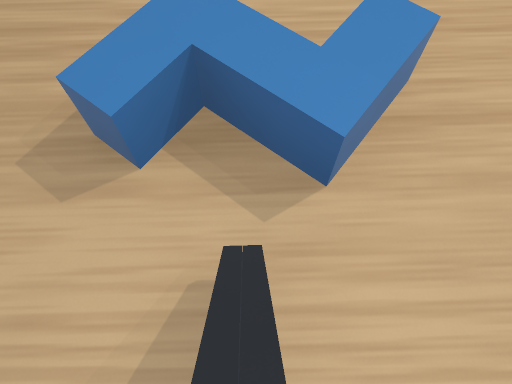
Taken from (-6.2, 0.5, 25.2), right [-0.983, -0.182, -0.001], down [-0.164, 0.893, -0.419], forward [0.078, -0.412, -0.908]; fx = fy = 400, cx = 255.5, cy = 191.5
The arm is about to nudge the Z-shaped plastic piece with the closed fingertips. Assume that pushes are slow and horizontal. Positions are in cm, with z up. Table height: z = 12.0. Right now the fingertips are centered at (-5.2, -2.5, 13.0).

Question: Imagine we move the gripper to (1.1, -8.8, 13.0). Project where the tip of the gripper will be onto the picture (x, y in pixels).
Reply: (116, 77)

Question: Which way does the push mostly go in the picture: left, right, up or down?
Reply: up

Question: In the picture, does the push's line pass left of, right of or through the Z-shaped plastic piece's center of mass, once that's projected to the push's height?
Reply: Left of it

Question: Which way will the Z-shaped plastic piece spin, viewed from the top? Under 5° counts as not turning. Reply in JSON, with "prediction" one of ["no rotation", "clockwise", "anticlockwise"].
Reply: {"prediction": "clockwise"}

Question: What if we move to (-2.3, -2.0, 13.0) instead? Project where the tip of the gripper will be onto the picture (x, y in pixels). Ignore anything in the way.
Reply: (147, 264)

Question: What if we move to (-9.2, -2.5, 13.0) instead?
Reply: (374, 288)

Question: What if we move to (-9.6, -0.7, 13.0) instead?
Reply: (384, 352)

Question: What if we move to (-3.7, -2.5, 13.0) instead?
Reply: (196, 256)

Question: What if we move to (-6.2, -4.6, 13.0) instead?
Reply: (285, 209)
